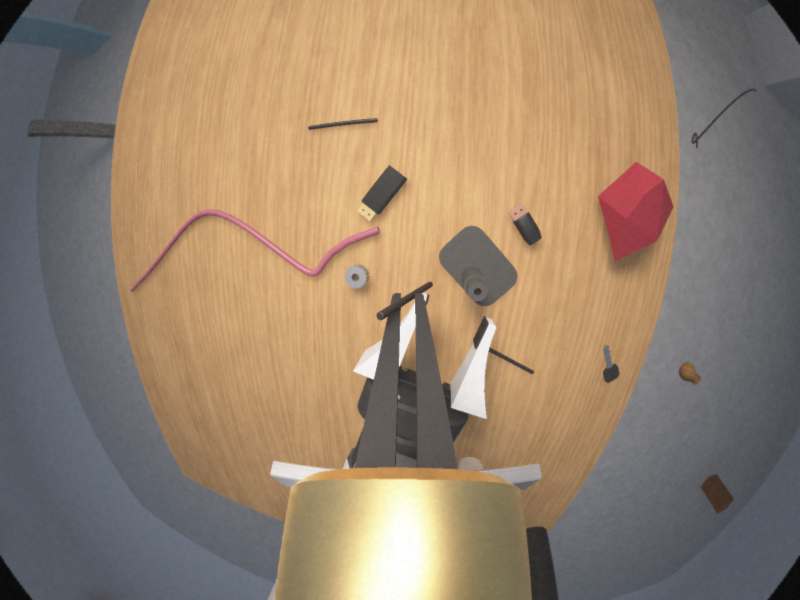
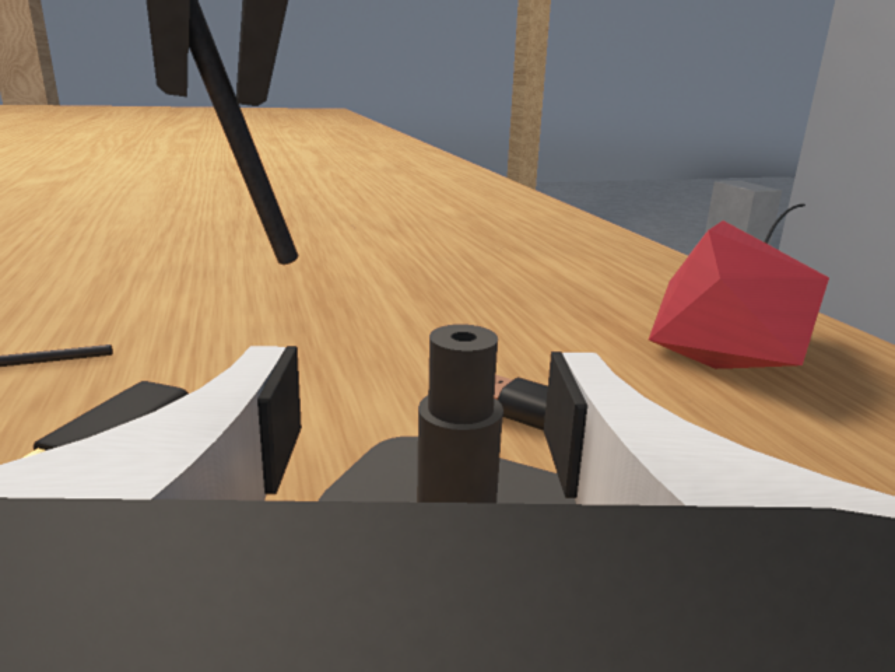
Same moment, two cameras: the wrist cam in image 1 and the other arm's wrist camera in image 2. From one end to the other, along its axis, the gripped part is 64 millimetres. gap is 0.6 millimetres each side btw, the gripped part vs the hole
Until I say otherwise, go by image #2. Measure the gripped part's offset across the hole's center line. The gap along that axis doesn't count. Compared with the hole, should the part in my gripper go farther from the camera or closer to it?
It should go farther from the camera.

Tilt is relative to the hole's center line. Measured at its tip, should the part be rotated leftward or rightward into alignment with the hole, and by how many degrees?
Leftward, 17°

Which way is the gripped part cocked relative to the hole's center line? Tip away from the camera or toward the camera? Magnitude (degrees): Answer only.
away, 6 deg

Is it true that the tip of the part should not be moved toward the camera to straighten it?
No

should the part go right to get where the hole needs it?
yes

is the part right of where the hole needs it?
no
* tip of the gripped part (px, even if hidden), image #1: (430, 284)
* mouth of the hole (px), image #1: (477, 291)
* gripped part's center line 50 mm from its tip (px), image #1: (394, 307)
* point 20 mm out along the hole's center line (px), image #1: (480, 299)
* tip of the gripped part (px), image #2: (289, 261)
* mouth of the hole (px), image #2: (463, 336)
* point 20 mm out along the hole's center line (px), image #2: (468, 239)
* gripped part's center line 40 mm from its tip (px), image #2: (196, 31)
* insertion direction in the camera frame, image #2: [-0.03, 0.92, 0.38]
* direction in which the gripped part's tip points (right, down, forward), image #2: [0.25, 0.84, 0.48]
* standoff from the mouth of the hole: 16 mm
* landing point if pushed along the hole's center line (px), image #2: (294, 340)
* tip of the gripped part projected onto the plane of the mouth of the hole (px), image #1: (431, 278)
